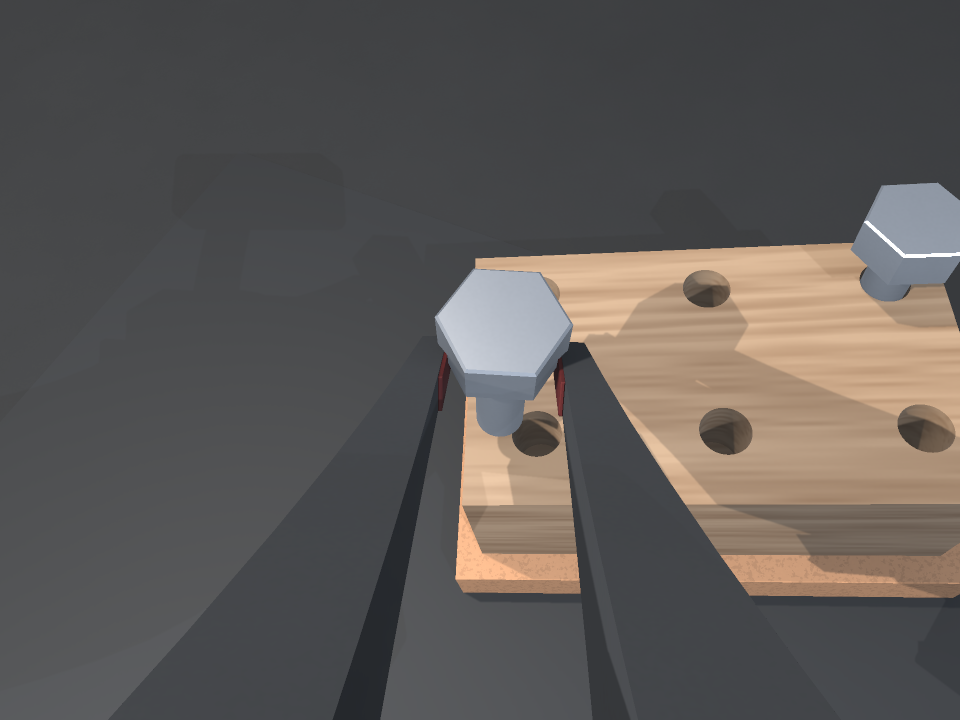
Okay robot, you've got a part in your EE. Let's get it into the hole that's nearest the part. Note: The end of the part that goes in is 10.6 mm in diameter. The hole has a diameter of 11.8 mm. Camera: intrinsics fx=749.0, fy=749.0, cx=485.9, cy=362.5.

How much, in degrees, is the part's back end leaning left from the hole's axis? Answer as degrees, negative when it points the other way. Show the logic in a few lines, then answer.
Tip at (499, 414)
30 mm back along its center line: (502, 354)
If it were straight, that would be at (484, 345)
The difference has a component of 16.4 px right
At about 5.26 px/mm, that's 16.4 / 5.26 = 3.1 mm
Its back end leans asin(3.1 / 30) = 6° that way, so its tip points left
So: -6
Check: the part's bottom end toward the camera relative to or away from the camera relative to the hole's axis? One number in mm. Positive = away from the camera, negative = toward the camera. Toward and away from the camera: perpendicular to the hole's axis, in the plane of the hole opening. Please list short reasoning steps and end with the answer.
Tip at (499, 414), hole at (536, 433)
Gap along the axis ≈ 9.9 mm
Pushed straight in, it lands at (503, 433)
Its miss has a component of 6.1 px away from the camera
Scale that way ≈ 3.86 px/mm
Offset = 6.1 / 3.86 = 1.6 mm
So: 1.6
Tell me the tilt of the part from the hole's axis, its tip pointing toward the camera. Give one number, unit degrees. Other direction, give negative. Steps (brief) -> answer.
Tip at (499, 414)
30 mm back along its center line: (502, 354)
If it were straight, that would be at (484, 345)
The difference has a component of 11.3 px toward the camera
At about 4.48 px/mm, that's 11.3 / 4.48 = 2.5 mm
Its back end leans asin(2.5 / 30) = 5° that way, so its tip points away from the camera
So: -5
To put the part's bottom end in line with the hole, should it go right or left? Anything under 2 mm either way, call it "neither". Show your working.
Tip at (499, 414), hole at (536, 433)
Gap along the axis ≈ 9.9 mm
Pushed straight in, it lands at (503, 433)
Its miss has a component of 32.4 px left
Scale that way ≈ 4.24 px/mm
Offset = 32.4 / 4.24 = 7.6 mm
So: Right
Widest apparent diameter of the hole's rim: 50 px
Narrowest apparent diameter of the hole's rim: 45 px
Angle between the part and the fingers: 49°
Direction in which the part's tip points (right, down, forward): [0.00, 0.44, 0.90]
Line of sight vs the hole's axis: 25°
